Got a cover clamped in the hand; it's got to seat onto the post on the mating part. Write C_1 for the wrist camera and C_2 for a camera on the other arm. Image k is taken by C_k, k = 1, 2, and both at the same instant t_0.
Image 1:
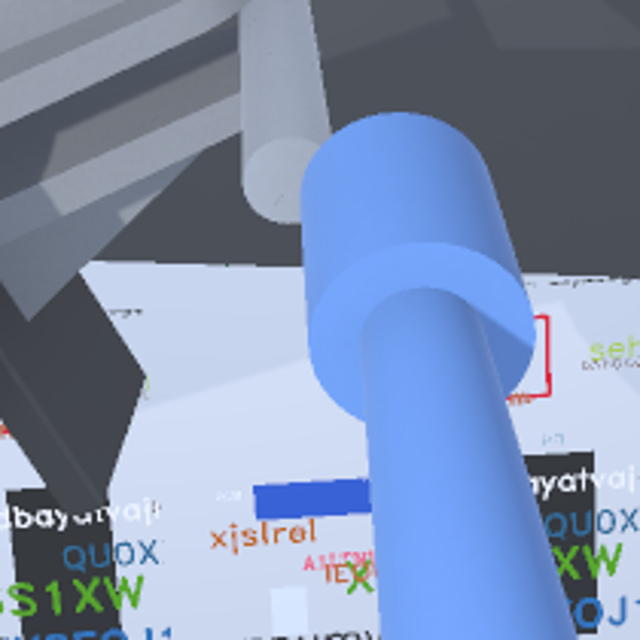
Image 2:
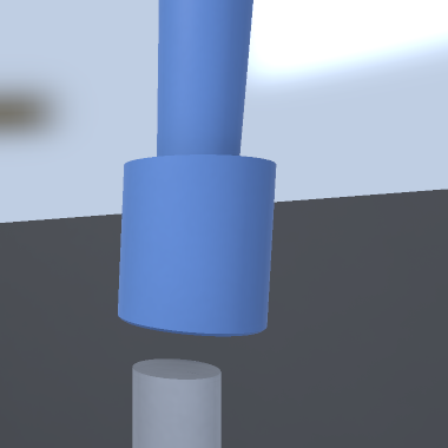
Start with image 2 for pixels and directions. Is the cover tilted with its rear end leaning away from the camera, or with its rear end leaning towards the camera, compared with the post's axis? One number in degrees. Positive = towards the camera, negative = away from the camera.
+2

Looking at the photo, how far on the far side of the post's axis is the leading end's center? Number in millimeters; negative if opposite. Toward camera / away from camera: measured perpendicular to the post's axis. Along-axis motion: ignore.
+8

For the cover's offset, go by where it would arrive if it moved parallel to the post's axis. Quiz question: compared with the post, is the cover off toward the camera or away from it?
Away from it

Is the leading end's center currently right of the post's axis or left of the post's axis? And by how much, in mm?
right, 1 mm

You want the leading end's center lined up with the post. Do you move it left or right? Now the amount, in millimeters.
left, 1 mm

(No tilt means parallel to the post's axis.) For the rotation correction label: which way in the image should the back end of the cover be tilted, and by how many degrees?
Left, 3°

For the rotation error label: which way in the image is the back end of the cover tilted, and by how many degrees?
Right, 3°
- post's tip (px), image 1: (290, 180)
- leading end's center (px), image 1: (395, 195)
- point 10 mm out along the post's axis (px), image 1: (296, 249)
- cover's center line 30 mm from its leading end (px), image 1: (450, 495)
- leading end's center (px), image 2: (189, 321)
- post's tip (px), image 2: (175, 368)
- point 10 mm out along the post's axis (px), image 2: (175, 262)
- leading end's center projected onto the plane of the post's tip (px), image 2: (189, 351)
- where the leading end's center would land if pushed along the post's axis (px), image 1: (390, 174)
